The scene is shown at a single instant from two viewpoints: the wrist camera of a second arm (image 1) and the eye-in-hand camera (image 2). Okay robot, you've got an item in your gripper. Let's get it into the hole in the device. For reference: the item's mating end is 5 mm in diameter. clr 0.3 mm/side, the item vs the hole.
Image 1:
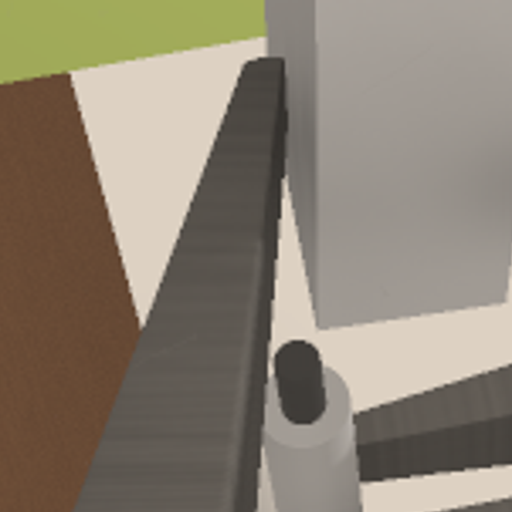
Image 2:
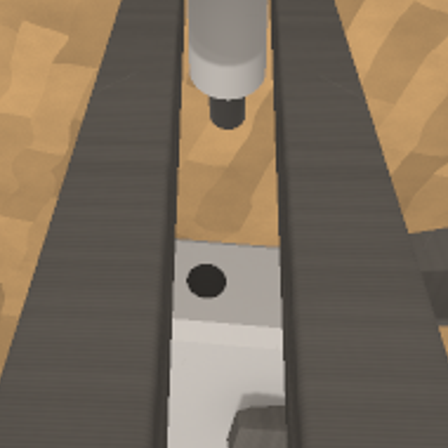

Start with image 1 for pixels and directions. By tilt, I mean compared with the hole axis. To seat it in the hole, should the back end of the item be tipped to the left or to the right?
left
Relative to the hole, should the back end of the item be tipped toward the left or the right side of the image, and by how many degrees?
Toward the left side, 4 degrees
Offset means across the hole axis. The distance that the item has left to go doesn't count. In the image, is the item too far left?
Yes
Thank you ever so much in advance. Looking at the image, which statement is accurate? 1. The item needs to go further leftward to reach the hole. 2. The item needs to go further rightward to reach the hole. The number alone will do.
2
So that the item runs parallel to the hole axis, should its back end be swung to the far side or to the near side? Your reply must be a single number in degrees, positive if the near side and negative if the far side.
3
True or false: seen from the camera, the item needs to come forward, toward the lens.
False
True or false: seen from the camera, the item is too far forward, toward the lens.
True
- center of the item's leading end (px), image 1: (296, 359)
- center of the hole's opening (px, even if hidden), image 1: (374, 186)
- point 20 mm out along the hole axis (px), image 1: (370, 309)
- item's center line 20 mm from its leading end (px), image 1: (310, 451)
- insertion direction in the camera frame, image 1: [0.00, -0.74, -0.68]
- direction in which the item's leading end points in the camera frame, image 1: [-0.07, -0.70, -0.71]
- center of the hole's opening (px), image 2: (206, 280)
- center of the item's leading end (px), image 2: (227, 116)
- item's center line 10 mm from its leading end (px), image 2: (227, 65)
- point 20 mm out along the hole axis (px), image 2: (210, 183)
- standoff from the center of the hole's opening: 24.4 mm
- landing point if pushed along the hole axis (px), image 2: (221, 235)
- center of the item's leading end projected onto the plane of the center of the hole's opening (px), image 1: (294, 213)
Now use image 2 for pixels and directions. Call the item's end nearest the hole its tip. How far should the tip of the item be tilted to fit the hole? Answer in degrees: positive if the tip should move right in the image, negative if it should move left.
-2°
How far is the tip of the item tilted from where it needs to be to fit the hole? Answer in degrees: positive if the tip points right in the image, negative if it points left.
+2°
